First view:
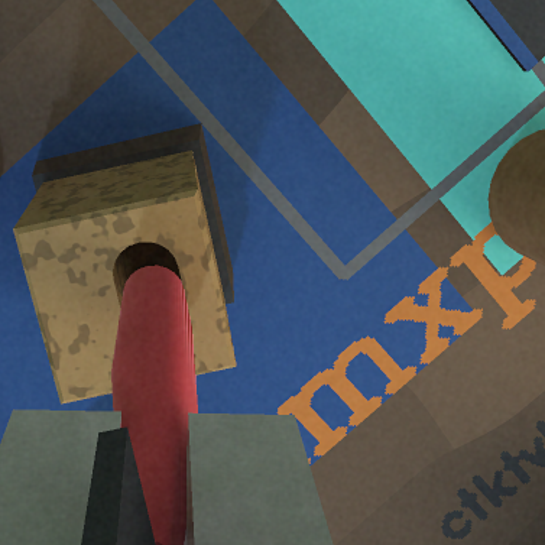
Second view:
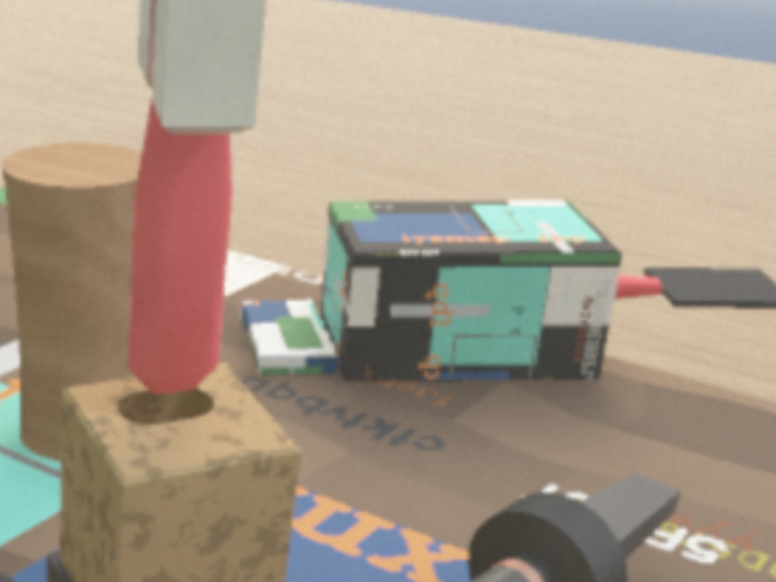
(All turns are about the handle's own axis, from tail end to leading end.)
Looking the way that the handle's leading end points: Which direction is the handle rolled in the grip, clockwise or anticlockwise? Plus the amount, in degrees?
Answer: 14° anticlockwise
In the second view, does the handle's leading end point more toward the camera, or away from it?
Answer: away
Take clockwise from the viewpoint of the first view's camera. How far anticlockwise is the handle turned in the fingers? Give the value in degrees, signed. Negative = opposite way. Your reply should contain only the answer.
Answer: +14
